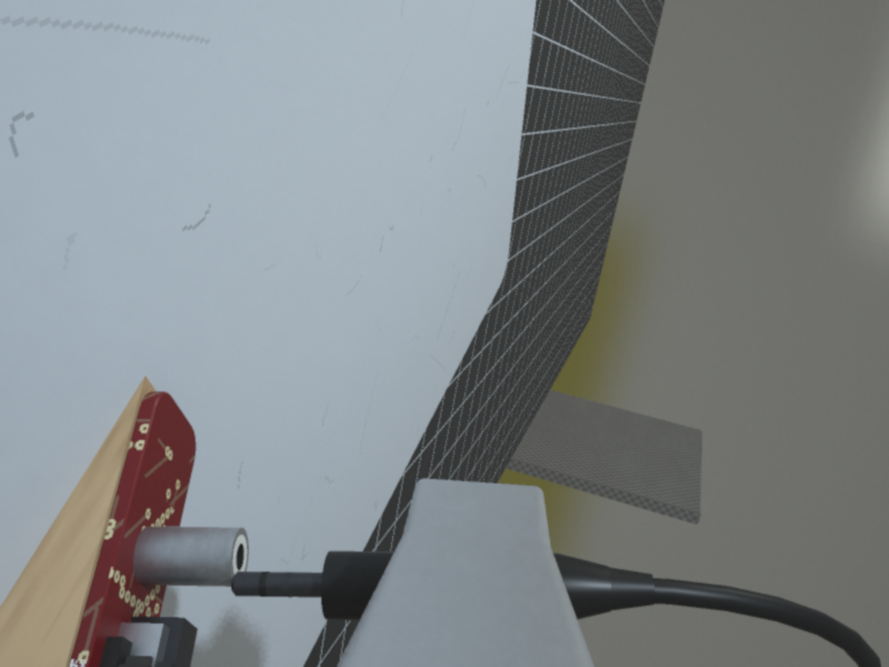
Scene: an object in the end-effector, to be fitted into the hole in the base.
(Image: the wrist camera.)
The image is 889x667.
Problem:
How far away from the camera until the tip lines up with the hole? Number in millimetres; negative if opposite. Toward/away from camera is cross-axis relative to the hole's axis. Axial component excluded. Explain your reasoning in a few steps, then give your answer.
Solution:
Tip at (233,583), hole at (240,556)
Gap along the axis ≈ 1.5 mm
Pushed straight in, it lands at (223,583)
Its miss has a component of 13.9 px nearer to the camera
Scale that way ≈ 2.09 px/mm
Offset = 13.9 / 2.09 = 6.7 mm
So: 6.7
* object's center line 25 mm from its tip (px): (404,586)
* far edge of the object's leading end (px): (236,583)
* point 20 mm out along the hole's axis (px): (367,559)
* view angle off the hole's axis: 73°
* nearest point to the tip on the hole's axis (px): (249,557)
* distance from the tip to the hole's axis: 7.7 mm
